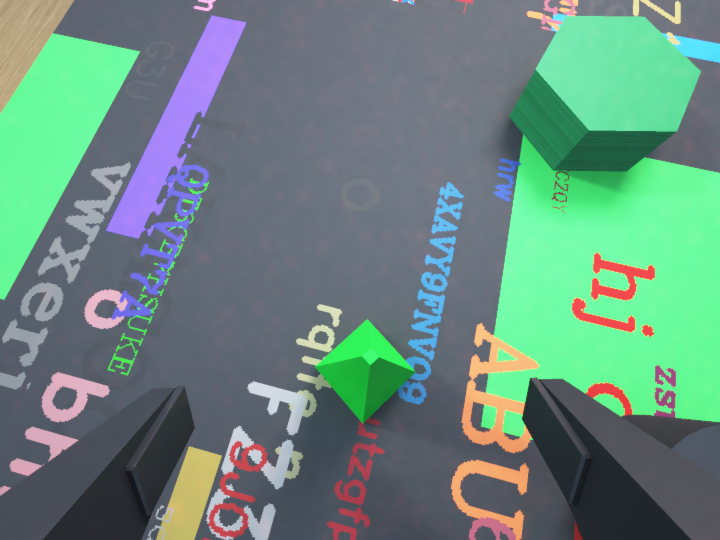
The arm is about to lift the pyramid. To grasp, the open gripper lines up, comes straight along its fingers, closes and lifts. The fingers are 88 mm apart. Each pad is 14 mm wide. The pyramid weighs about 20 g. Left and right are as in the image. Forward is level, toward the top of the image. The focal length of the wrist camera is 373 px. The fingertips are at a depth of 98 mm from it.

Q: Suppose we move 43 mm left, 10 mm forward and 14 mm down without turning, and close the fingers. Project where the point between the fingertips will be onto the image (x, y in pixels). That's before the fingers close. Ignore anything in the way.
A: (220, 365)

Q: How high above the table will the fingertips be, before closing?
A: 39 mm

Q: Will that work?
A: No

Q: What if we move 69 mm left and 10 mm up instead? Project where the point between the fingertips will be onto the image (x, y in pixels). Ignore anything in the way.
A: (66, 404)

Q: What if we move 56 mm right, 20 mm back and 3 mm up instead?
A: (592, 490)

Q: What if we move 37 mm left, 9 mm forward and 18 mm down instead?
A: (242, 371)

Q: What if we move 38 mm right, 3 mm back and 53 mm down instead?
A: (454, 405)

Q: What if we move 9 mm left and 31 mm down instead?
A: (331, 398)

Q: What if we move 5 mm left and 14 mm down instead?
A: (342, 400)

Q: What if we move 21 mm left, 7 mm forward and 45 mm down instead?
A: (304, 376)

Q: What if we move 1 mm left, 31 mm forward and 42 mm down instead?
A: (357, 315)
